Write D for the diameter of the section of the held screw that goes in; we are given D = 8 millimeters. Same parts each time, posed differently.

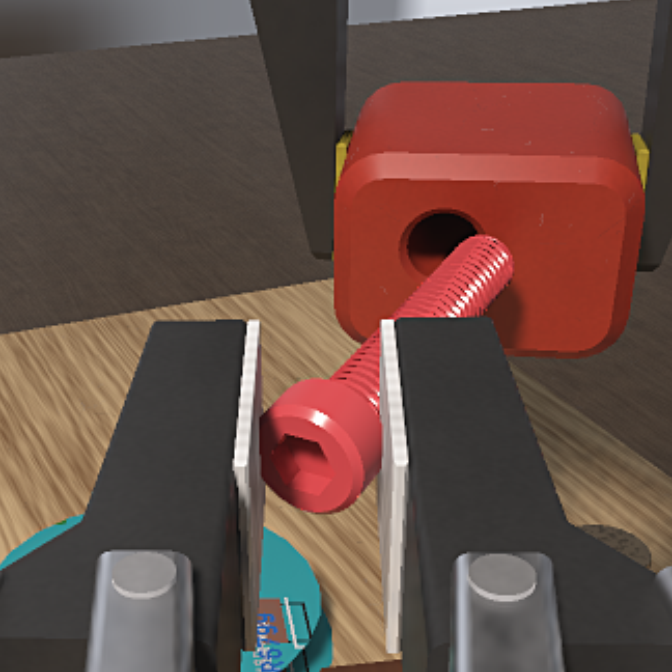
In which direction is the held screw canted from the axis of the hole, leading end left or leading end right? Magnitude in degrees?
right, 19 deg

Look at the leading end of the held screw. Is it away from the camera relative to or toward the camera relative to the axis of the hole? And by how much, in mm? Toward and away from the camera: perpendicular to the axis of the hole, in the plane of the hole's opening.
toward, 1 mm

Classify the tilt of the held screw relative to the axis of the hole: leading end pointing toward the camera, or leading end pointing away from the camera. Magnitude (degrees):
toward, 1 deg

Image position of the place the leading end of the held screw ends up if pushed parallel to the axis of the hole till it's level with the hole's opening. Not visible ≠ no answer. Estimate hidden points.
(485, 245)

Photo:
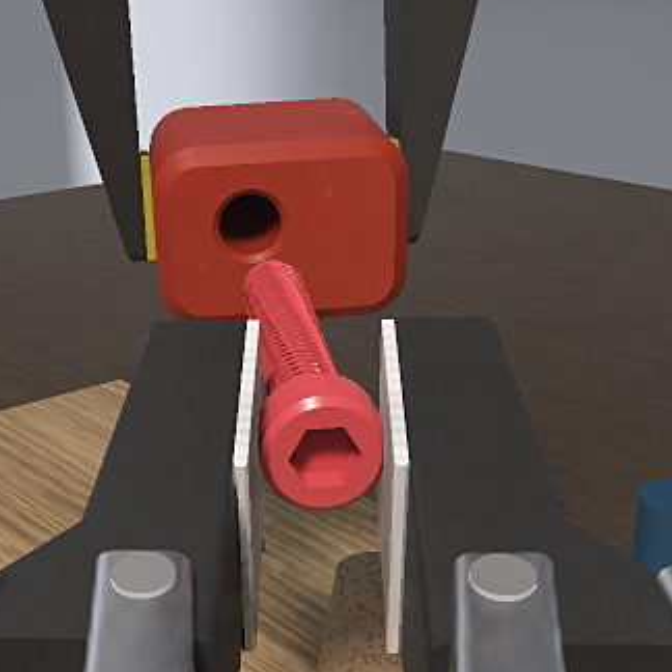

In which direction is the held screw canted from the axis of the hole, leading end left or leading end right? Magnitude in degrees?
0 deg

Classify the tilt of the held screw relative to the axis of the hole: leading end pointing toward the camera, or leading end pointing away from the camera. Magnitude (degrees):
0 deg

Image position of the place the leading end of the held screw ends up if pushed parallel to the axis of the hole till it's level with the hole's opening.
(253, 226)

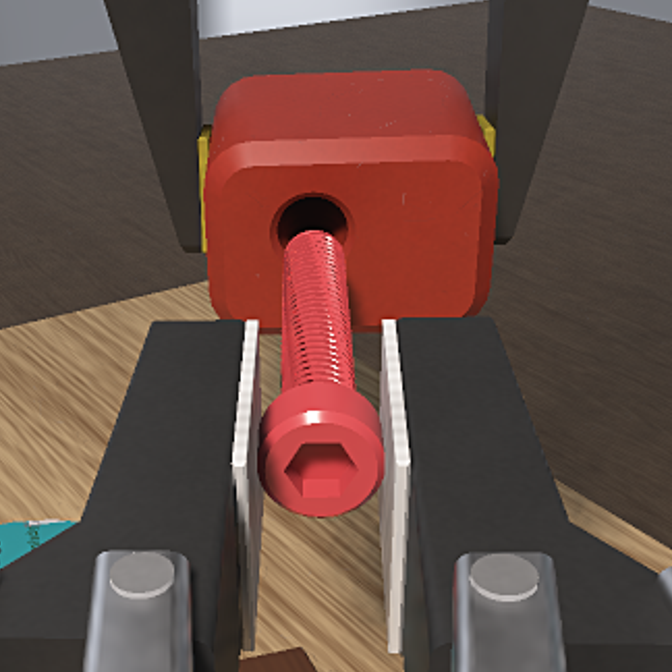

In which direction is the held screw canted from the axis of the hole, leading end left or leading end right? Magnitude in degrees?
0 deg

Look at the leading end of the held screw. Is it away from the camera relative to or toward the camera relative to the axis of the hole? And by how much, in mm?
0 mm

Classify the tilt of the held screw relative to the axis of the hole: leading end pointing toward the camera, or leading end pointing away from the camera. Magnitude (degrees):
0 deg

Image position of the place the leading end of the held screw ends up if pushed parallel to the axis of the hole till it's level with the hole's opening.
(312, 236)

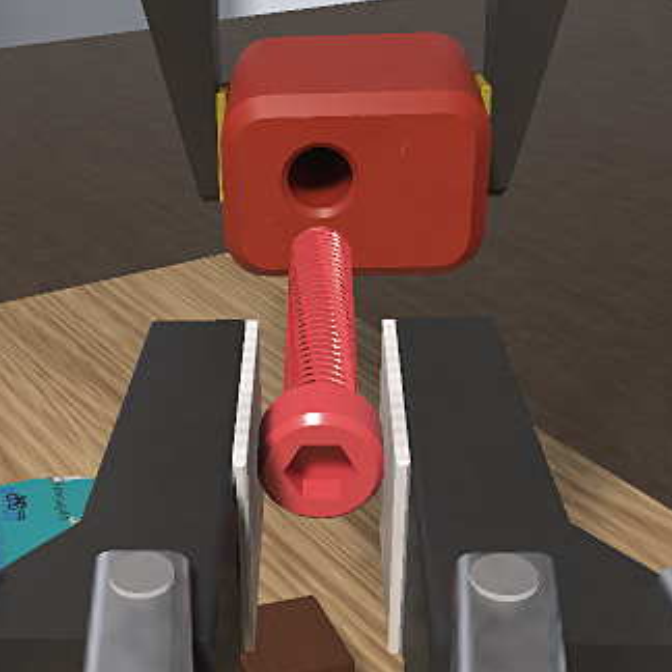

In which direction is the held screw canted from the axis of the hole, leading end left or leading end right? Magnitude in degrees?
0 deg

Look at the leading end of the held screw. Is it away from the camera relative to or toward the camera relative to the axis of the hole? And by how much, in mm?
0 mm

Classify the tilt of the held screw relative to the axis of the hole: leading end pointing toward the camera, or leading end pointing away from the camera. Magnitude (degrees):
0 deg

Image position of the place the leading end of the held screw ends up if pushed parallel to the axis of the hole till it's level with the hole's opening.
(320, 180)

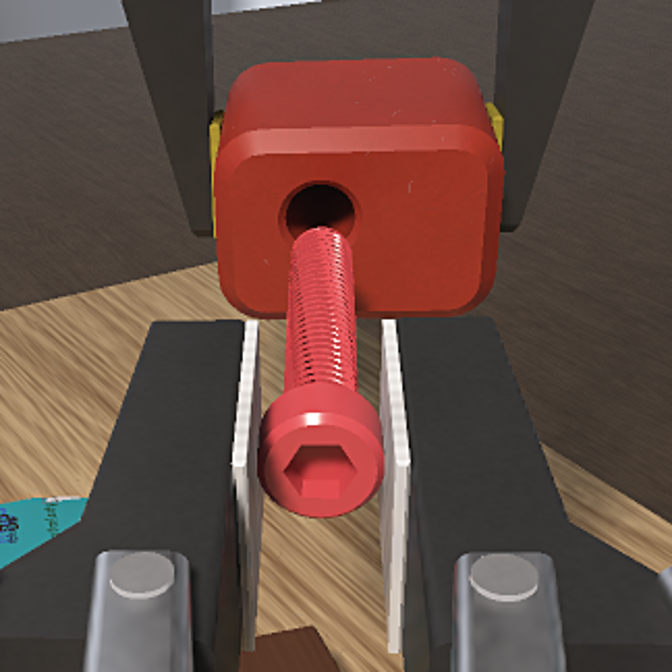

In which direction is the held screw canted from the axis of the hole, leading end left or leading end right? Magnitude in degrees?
0 deg

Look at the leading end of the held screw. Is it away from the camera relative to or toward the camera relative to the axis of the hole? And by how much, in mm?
0 mm

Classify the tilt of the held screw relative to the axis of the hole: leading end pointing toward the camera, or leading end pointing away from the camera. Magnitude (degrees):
0 deg

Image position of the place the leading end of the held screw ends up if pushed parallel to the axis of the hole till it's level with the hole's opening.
(321, 221)

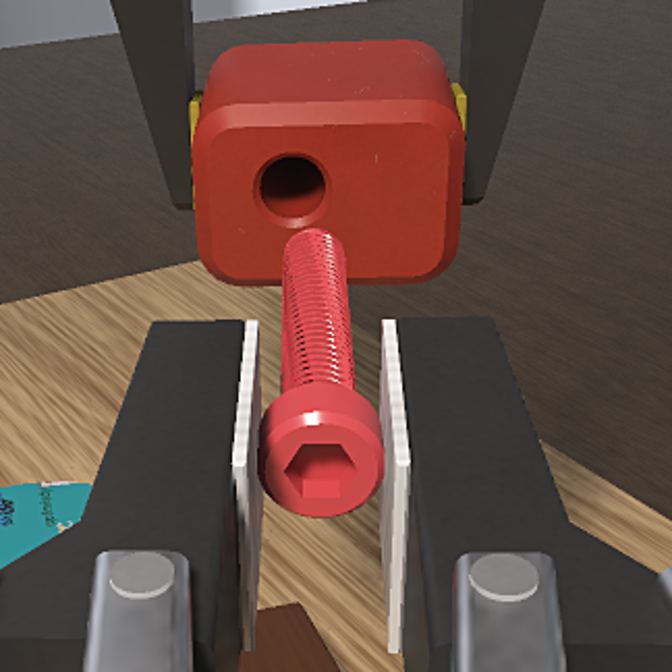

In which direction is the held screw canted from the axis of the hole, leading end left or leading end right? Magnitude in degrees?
left, 1 deg

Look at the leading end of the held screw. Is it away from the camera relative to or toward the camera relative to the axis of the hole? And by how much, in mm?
0 mm

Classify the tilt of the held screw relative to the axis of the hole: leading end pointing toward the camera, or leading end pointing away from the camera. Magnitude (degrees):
0 deg

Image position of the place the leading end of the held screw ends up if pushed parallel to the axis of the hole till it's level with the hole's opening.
(314, 190)

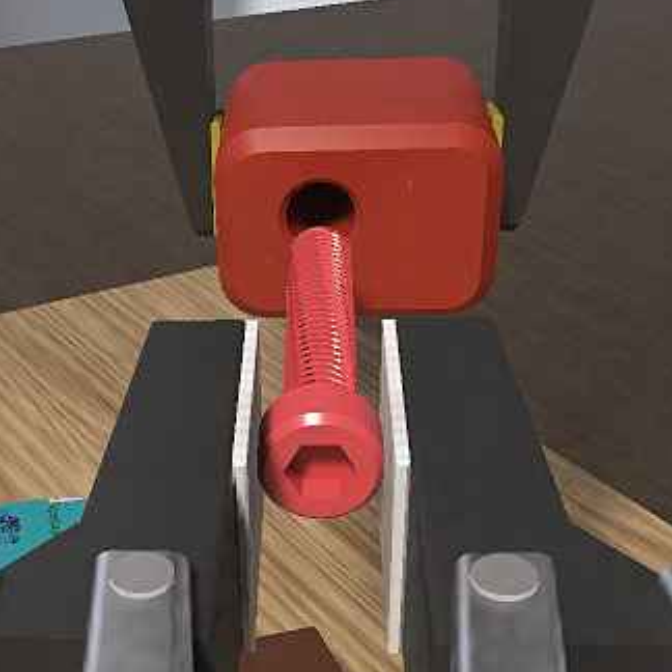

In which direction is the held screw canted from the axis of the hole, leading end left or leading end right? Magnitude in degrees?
0 deg

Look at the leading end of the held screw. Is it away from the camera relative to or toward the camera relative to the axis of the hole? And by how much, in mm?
0 mm

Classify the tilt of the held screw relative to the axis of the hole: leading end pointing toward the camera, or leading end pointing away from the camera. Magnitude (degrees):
0 deg

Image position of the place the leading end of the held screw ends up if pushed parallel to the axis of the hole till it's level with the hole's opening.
(320, 219)

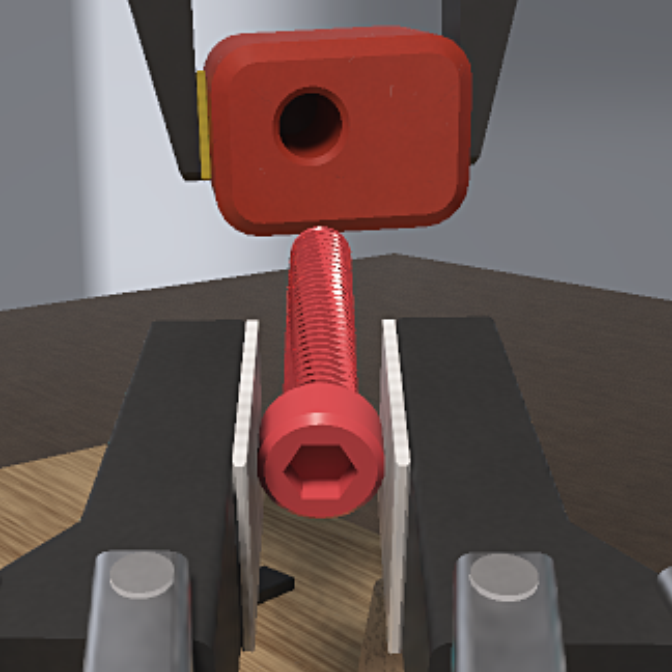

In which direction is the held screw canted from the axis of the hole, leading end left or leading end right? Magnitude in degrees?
right, 7 deg

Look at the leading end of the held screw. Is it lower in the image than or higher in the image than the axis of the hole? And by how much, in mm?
lower, 12 mm

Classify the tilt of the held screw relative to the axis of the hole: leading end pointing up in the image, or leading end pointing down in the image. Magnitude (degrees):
up, 13 deg

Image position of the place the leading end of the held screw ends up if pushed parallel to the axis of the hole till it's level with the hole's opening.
(294, 210)
